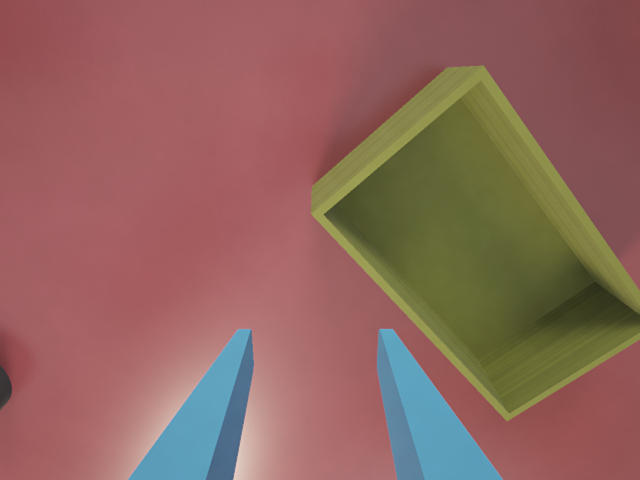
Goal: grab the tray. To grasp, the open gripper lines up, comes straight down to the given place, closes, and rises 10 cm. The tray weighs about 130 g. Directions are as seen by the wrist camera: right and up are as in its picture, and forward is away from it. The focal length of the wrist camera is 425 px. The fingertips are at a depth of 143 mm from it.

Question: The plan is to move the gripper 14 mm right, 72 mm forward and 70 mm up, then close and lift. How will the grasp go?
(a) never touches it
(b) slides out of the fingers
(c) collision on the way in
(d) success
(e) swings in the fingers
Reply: d

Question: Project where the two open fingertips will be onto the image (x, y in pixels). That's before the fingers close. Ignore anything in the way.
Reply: (303, 173) and (385, 173)

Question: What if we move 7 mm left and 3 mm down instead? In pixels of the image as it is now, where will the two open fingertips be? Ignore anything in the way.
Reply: (230, 355) and (355, 354)

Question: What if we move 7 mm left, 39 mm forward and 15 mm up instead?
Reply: (251, 290) and (349, 290)

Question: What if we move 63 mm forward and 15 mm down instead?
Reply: (273, 344) and (360, 344)

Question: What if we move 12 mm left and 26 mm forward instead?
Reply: (233, 330) and (339, 330)

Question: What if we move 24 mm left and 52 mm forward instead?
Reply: (217, 318) and (309, 318)

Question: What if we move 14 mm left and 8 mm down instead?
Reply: (211, 370) and (336, 369)

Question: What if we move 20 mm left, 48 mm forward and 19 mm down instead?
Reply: (225, 363) and (319, 363)

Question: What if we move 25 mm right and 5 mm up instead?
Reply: (325, 333) and (450, 332)
